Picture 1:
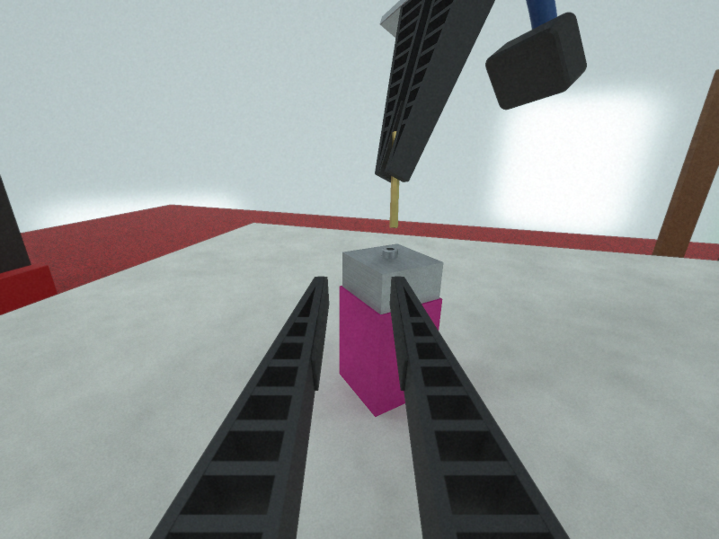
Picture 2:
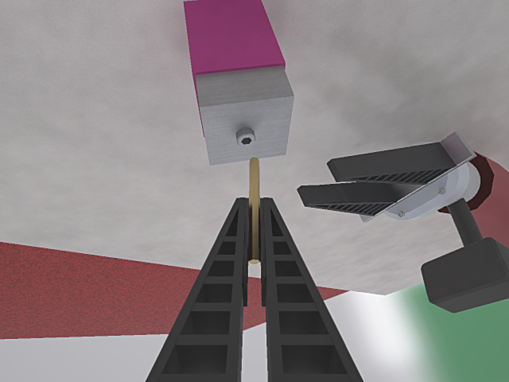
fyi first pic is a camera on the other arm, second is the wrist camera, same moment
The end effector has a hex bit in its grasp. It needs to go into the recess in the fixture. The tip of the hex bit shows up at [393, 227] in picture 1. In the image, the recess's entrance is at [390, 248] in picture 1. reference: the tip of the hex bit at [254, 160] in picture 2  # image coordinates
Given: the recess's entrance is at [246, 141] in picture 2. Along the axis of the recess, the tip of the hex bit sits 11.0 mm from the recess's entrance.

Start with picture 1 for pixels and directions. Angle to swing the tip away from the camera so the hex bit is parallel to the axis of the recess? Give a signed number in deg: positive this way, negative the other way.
12

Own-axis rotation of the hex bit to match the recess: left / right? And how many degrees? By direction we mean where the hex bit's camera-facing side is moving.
Unclear from this view: probably between 7° left and 22° right. A closer look or another angle would help.
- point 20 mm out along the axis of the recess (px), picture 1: [392, 209]
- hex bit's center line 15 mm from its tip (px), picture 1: [394, 196]
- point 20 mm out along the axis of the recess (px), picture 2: [255, 179]
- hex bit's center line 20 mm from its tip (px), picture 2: [254, 199]
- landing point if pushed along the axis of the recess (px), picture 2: [249, 139]
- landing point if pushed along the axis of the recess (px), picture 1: [392, 249]
